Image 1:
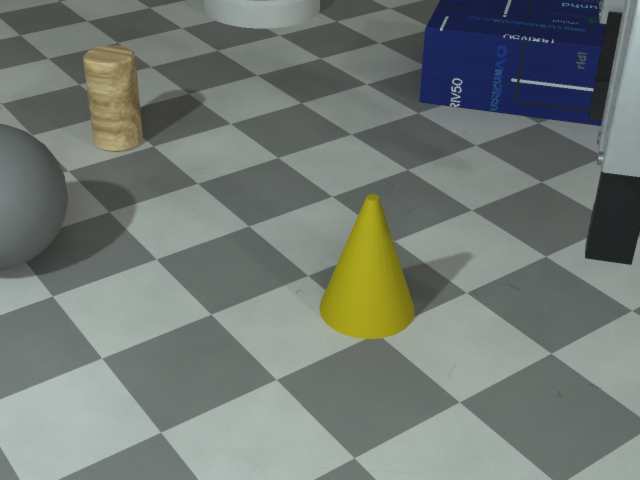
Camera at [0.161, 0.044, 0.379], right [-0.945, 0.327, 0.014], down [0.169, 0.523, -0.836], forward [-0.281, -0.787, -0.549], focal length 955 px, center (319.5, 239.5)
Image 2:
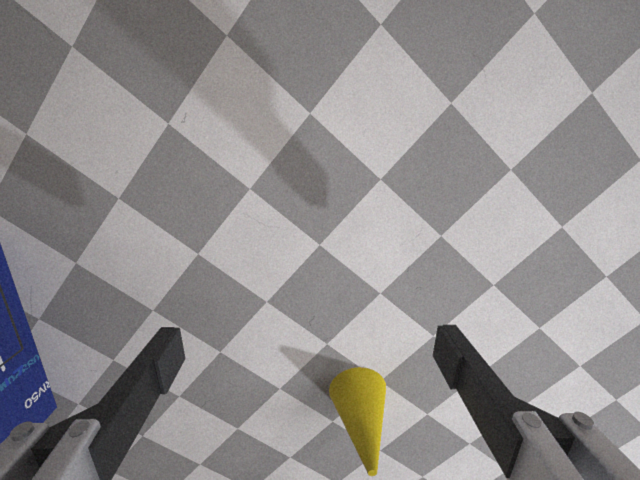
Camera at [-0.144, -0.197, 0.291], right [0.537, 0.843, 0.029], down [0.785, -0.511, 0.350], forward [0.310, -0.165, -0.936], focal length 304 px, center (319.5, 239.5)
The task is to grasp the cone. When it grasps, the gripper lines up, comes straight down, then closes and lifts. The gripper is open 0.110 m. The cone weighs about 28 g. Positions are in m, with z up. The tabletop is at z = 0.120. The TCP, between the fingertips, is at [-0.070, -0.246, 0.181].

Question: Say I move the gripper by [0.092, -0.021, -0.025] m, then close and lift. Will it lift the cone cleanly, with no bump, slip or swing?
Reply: Yes.

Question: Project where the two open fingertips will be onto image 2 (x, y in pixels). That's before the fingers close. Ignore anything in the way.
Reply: [274, 432] and [450, 428]

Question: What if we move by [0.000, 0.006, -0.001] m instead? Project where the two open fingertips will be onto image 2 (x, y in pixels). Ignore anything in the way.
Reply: [195, 334] and [445, 331]

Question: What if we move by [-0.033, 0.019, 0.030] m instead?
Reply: [117, 305] and [484, 303]
